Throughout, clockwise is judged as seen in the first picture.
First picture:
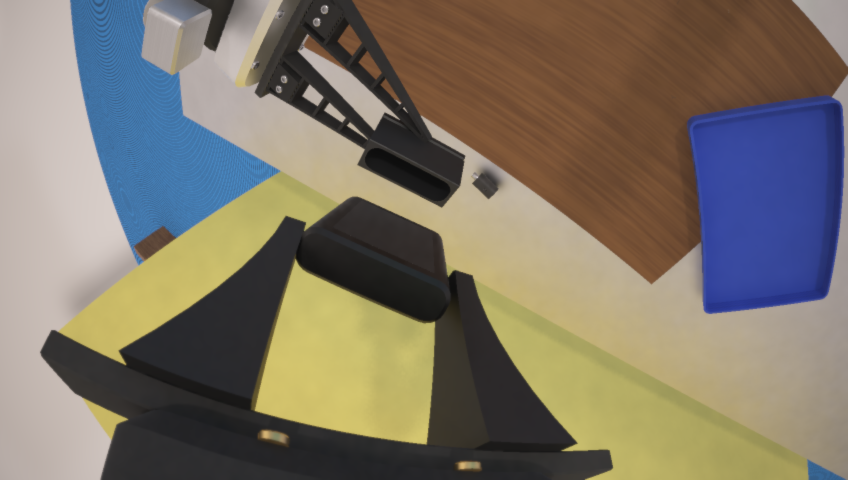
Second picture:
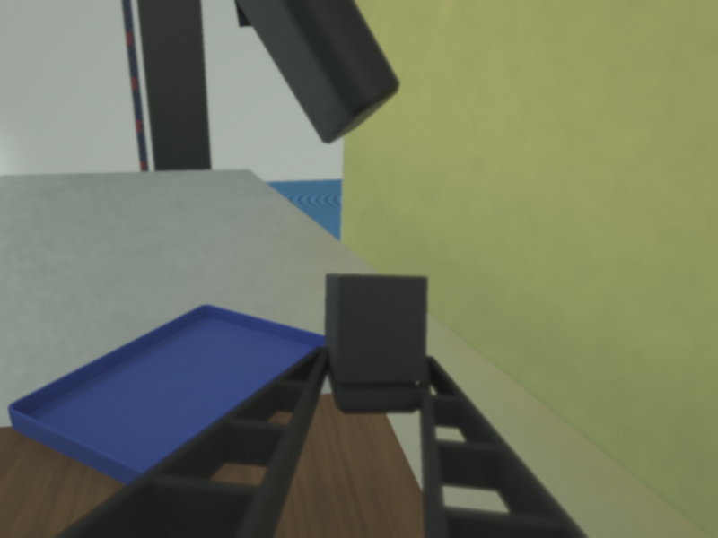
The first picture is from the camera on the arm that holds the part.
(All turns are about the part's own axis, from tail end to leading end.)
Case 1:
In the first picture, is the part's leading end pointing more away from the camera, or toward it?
Away

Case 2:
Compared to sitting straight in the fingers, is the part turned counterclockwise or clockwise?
Clockwise

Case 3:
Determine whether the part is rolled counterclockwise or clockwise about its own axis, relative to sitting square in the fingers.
Clockwise
